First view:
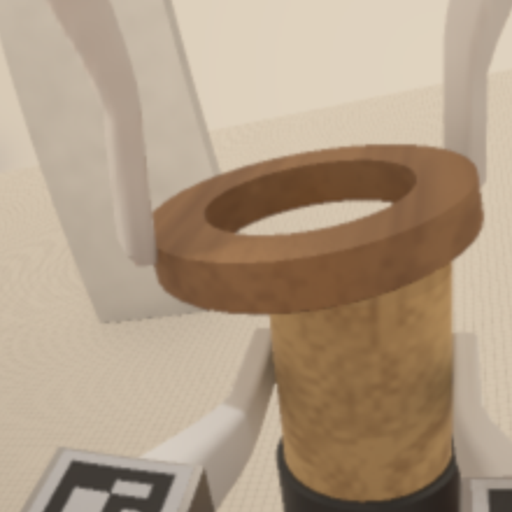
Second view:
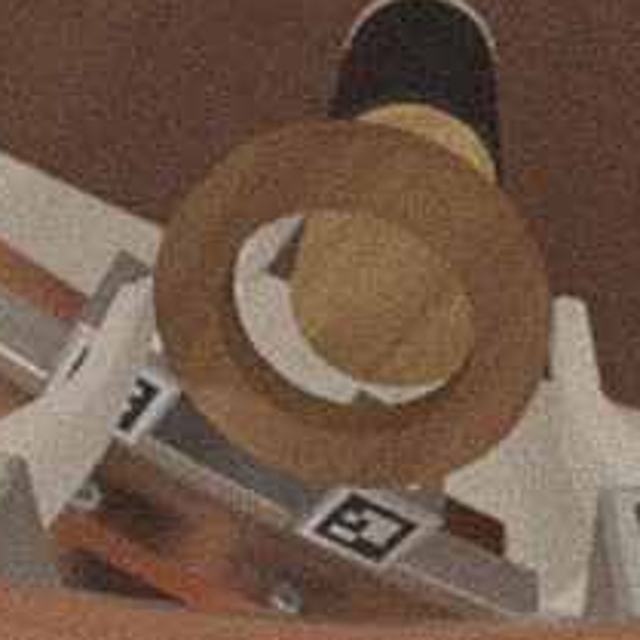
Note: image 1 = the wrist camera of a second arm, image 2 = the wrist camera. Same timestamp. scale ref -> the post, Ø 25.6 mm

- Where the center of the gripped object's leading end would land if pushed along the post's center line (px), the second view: [357, 285]
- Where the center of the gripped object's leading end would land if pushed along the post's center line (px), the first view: [320, 263]
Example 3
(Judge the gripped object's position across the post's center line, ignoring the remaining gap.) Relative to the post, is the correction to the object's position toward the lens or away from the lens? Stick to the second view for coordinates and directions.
Away from the lens
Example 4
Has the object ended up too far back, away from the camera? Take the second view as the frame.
No
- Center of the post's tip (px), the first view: [358, 263]
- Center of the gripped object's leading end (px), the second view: [354, 302]
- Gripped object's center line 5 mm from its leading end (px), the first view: [311, 203]
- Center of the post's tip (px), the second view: [396, 305]
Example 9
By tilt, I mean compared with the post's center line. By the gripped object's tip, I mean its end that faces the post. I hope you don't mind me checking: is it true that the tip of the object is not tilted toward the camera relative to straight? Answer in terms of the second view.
Yes
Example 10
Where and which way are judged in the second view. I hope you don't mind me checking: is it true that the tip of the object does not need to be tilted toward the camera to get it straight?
No
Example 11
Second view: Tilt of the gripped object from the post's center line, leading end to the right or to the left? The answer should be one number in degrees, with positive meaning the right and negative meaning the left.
6.6
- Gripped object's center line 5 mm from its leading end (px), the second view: [346, 323]
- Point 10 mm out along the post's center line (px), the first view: [356, 194]
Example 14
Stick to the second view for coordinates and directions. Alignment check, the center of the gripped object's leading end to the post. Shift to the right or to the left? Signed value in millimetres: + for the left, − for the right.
-4.9
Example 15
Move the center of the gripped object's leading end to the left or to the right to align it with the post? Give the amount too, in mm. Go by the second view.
Right, 4.9 mm
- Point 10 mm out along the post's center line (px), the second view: [391, 354]
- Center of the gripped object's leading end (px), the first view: [318, 238]
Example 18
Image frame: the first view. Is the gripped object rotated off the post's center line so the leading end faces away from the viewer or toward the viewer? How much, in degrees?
Toward, 2.1°
